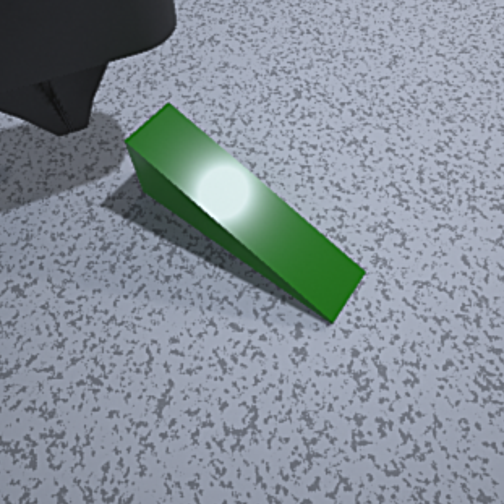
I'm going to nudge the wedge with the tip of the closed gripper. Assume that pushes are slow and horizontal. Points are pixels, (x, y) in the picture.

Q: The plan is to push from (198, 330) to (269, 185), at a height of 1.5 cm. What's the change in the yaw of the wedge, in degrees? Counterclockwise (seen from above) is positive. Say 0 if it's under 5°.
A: 45
